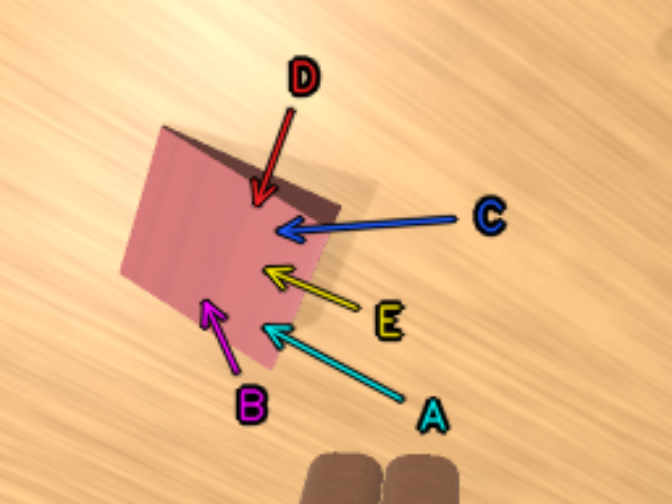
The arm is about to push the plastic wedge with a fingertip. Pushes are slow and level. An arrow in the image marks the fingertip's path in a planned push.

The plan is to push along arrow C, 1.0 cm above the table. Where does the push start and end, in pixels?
From [453, 219] to [280, 231]

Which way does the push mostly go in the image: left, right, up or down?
left

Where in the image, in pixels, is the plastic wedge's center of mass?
[246, 257]

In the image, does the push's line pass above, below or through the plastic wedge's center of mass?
Above it

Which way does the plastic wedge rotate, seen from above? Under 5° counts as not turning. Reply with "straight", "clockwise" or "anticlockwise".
anticlockwise
